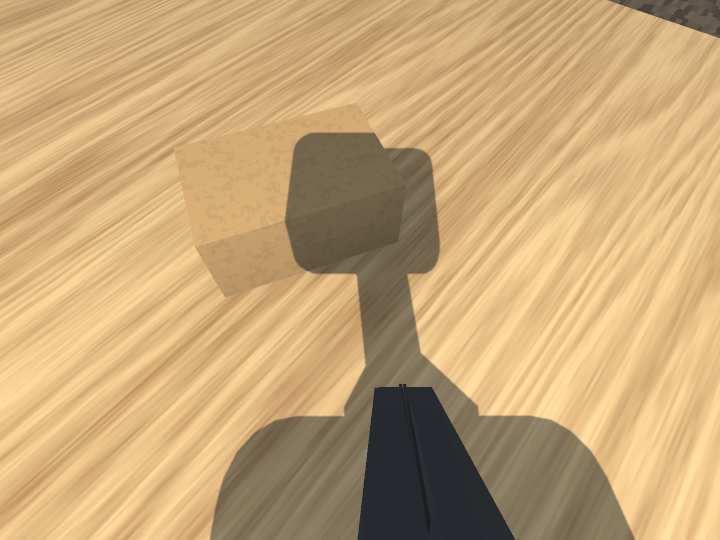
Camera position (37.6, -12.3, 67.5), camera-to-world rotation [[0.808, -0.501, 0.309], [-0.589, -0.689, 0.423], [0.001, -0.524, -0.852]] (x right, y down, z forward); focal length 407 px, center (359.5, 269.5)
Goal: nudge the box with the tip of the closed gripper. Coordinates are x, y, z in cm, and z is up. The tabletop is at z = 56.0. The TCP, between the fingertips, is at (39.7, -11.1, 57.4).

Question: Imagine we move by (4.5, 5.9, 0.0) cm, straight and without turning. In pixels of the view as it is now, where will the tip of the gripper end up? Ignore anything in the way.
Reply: (393, 181)

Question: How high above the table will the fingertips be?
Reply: 1.4 cm

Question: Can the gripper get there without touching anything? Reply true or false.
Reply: false
